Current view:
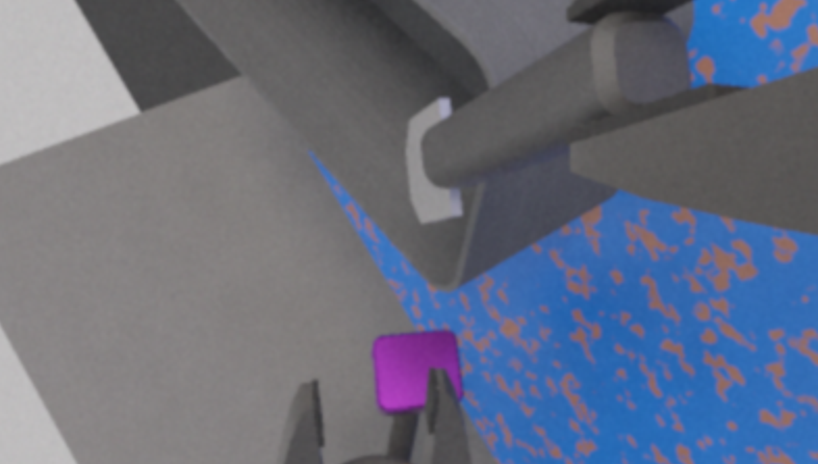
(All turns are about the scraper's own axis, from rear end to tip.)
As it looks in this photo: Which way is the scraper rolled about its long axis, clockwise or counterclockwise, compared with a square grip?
Counterclockwise
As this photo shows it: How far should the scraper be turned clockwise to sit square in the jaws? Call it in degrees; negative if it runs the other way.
+7
